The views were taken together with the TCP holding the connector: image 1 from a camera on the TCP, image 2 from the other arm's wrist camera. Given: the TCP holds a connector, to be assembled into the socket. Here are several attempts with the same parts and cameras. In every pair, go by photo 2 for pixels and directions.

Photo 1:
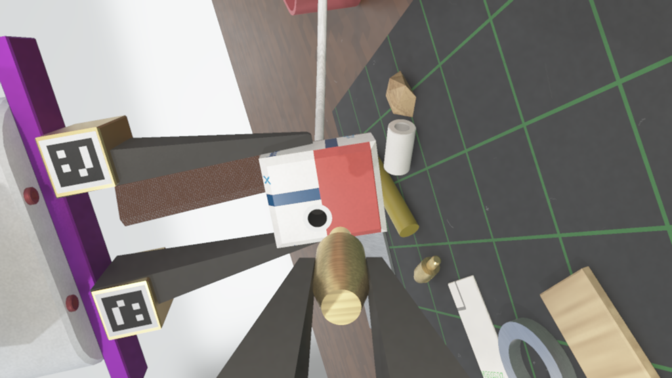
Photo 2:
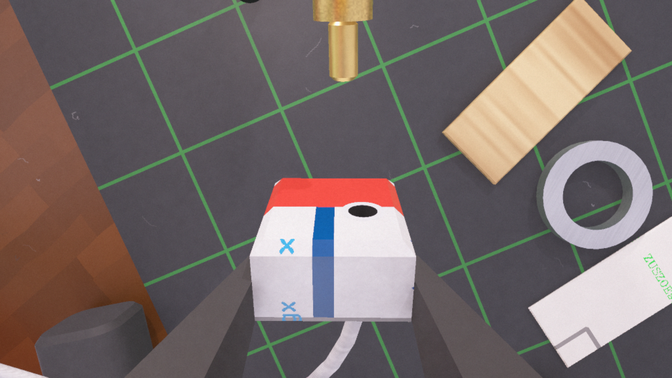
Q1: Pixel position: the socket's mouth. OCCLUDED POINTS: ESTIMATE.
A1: [362, 211]
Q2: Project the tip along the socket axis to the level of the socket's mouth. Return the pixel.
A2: [342, 198]

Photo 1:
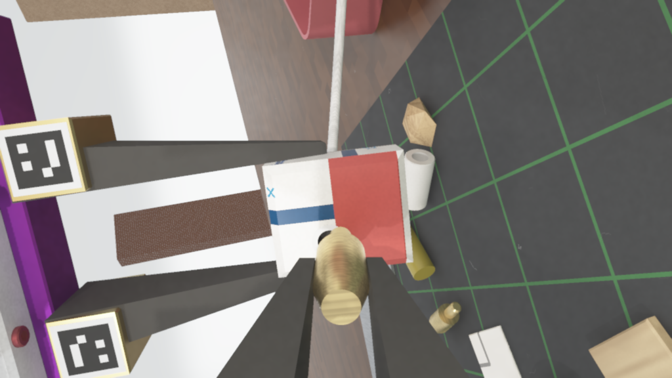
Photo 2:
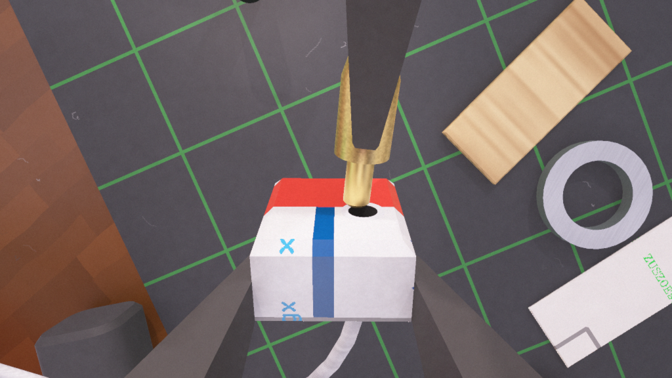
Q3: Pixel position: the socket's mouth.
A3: [362, 211]
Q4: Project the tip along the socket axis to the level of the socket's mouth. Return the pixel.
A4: [355, 205]
